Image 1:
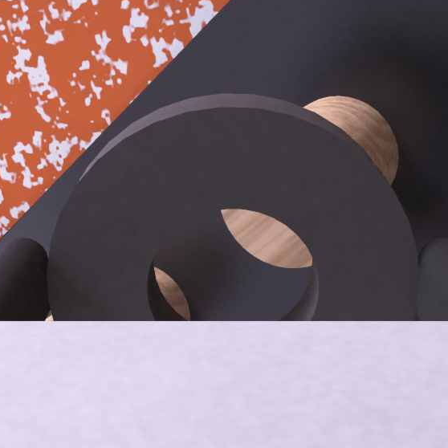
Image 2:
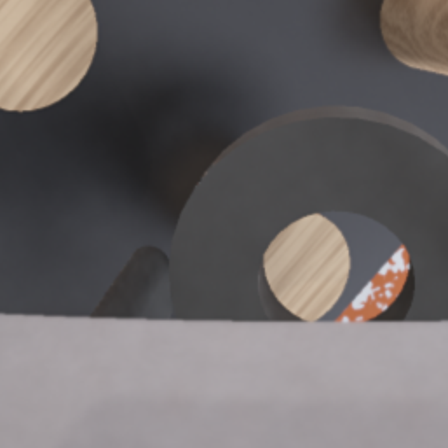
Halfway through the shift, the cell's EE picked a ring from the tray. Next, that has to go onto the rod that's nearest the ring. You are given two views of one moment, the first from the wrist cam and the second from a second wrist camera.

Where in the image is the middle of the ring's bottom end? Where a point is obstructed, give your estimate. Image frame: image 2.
(336, 261)
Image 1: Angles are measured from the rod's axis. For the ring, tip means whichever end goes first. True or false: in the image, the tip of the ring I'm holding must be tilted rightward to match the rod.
True
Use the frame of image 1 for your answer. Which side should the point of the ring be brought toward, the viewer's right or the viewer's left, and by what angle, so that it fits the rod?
The viewer's right, 24°
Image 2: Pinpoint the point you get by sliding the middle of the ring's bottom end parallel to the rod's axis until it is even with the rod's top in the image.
(307, 237)
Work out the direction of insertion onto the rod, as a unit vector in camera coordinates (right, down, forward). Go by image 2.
[-0.41, -0.29, 0.86]
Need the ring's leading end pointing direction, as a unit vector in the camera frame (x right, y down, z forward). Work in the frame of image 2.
[0.00, -0.32, 0.95]
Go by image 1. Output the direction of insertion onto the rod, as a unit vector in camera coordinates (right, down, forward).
[0.41, -0.30, 0.86]
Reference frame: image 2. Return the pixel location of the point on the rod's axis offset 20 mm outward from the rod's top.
(336, 317)
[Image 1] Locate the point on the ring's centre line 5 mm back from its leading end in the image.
(232, 276)
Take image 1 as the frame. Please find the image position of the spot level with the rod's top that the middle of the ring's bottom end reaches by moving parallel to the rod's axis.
(264, 235)
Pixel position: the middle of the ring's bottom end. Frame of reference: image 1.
(232, 262)
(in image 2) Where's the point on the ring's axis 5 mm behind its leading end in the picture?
(336, 273)
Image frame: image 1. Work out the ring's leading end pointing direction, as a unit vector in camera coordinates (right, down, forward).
[0.00, -0.32, 0.95]
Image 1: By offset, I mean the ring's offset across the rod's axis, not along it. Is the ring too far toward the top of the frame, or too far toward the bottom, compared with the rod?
Too far toward the bottom
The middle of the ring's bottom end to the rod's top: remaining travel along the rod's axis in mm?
13 mm
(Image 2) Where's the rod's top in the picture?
(291, 272)
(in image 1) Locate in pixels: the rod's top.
(283, 201)
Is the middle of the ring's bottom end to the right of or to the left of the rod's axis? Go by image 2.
Right
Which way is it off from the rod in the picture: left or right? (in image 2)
Right
